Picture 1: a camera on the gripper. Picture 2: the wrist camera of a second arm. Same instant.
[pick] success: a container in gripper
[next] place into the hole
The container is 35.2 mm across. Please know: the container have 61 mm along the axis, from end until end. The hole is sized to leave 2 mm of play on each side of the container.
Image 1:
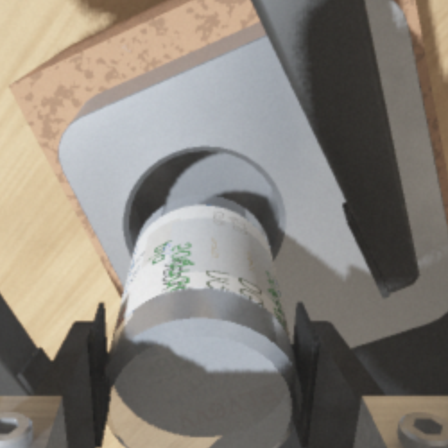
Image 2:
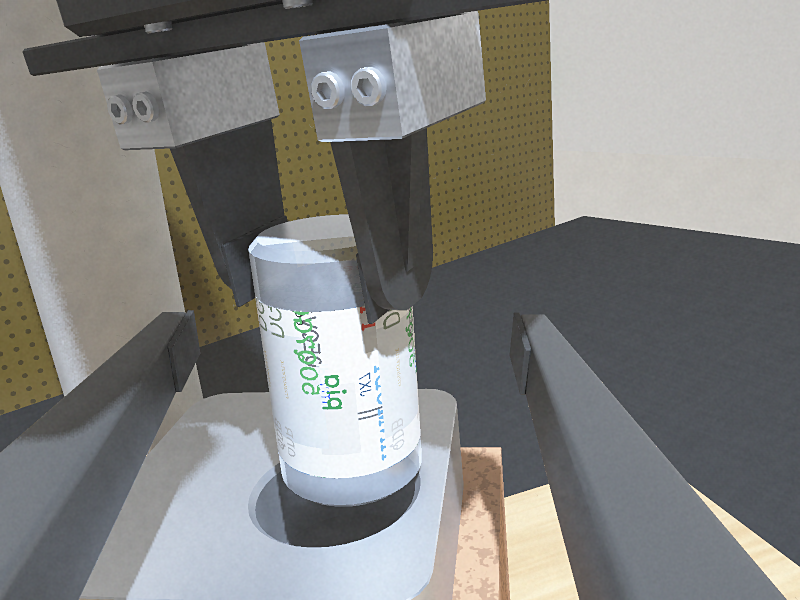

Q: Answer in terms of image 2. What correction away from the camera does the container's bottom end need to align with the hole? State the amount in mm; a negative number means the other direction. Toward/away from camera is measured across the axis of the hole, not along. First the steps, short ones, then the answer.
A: Image 2: leading end at (352, 467), hole at (334, 488)
Image 1: leading end at (202, 256), hole at (204, 227)
Let g be the gap along the axis, d the offset away from image 2's camera, and s the offset to the right in image 2
s ≈ 5.1 mm
In image 2 it looks 4.2 mm out along the axis: 0.83 g + 0.56 d - 0.01 s = 4.2
In image 1 it looks -1.2 mm across the axis (right is positive): 0.57 d - 0.82 s = -1.2
Solving: g = 1.6 mm, d = 5.2 mm
Answer: -5.2

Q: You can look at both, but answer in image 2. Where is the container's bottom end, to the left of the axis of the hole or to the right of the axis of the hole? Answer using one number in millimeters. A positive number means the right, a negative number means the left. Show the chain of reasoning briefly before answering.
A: Leading end at (352, 467), hole at (334, 488)
Gap along the axis ≈ 1.5 mm
Pushed straight in, it lands at (353, 472)
Its miss has a component of 20.9 px to the right
Scale that way ≈ 4.05 px/mm
Offset = 20.9 / 4.05 = 5.2 mm
Answer: 5.2

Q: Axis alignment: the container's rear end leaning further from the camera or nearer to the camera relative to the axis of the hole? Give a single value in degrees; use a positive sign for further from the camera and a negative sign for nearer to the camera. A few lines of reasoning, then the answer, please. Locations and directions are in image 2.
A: If it were straight, the container would be seen about 57° from end-on
It's seen about 56° from end-on
Its rear end leans 57 - 56 = 1° nearer to the camera, so its leading end points further from the camera
Answer: -1

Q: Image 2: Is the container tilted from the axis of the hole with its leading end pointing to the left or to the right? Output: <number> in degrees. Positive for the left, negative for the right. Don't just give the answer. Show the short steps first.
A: Leading end at (352, 467)
50 mm back along its center line: (333, 279)
If it were straight, that would be at (325, 279)
The difference has a component of 7.7 px to the right
At about 4.43 px/mm, that's 7.7 / 4.43 = 1.7 mm
Its rear end leans asin(1.7 / 50) = 2° that way, so its leading end points to the left
Answer: 2
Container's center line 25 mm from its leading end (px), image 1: (201, 304)
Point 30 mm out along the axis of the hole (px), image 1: (209, 281)
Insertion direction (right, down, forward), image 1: [0.00, -0.50, 0.87]
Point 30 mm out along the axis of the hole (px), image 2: (317, 378)
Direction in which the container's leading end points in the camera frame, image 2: [0.06, 0.94, 0.35]
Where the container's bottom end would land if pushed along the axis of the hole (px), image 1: (201, 253)

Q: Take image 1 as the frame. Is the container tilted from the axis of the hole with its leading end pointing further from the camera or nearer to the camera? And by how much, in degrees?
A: 0°
